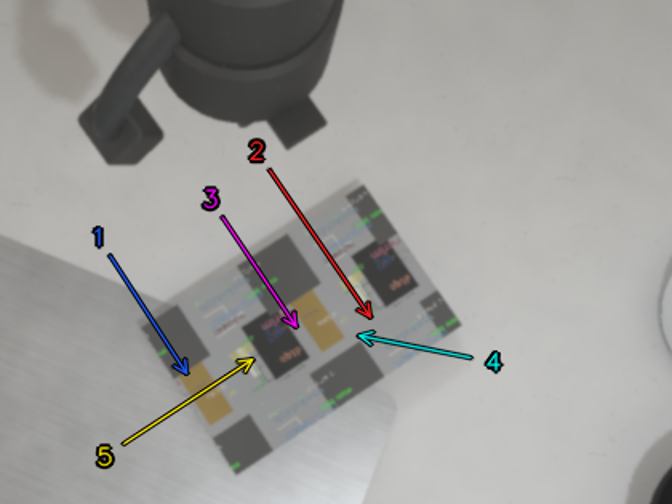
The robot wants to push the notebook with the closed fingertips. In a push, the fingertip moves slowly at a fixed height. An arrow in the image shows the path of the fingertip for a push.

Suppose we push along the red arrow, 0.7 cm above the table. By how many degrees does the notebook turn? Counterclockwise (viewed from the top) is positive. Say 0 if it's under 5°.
-36
